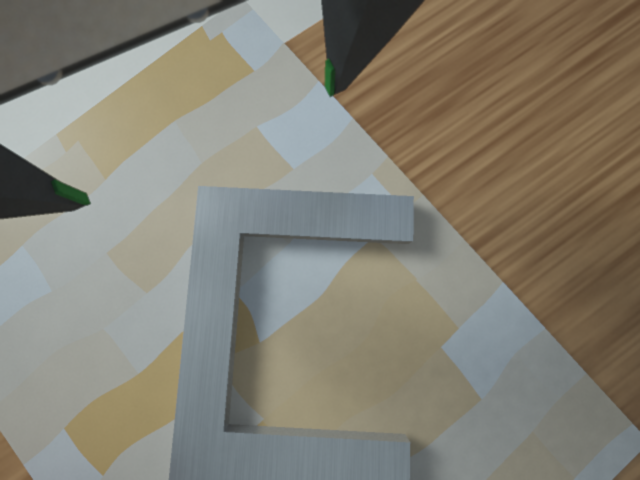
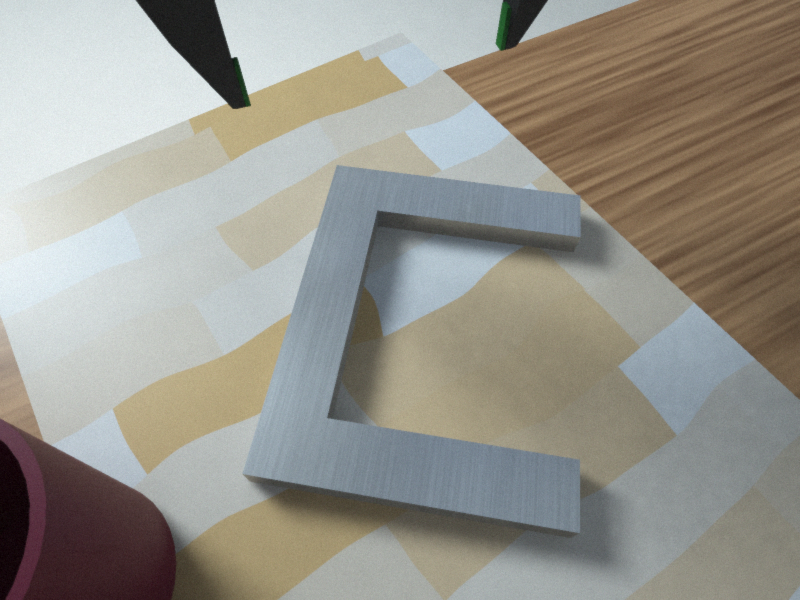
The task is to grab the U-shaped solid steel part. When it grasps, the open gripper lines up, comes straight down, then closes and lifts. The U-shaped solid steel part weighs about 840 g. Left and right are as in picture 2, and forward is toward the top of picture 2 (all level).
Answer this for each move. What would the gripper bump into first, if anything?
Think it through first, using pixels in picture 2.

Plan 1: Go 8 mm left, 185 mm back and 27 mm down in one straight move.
Path of the gripper's tip: (378, 74) to (343, 564)
Height above the table: 66 mm to 39 mm
After 140 mm, a finger hits the mug at (42, 489).
Answer: The mug
